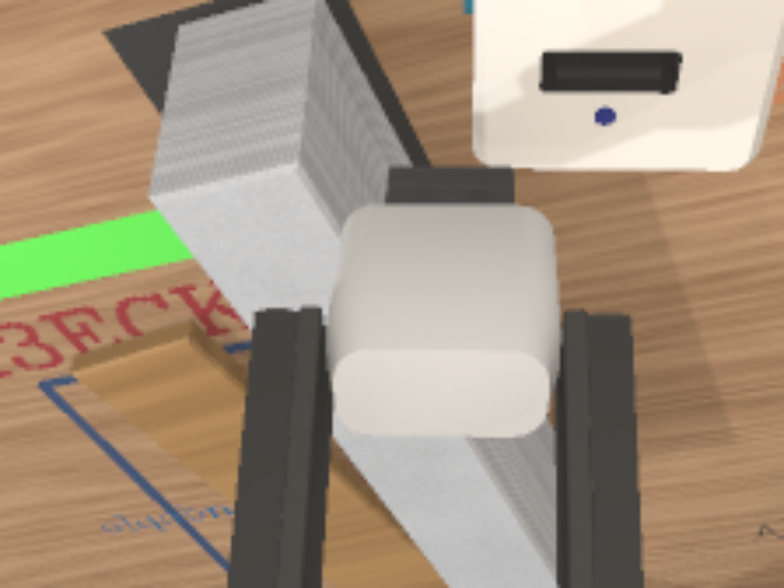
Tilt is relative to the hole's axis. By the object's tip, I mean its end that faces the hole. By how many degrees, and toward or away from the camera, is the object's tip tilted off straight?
21 degrees, away from the camera.

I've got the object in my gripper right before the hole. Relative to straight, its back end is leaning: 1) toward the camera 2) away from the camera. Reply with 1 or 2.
1

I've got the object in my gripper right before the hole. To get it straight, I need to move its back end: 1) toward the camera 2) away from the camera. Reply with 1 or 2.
2

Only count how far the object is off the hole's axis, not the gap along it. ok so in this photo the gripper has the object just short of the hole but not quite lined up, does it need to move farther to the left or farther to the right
farther to the right

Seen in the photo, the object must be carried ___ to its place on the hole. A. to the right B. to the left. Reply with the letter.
A

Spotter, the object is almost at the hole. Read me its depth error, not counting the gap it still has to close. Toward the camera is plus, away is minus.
-10.8 mm

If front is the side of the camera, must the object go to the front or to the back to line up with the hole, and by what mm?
To the front, 10.8 mm.
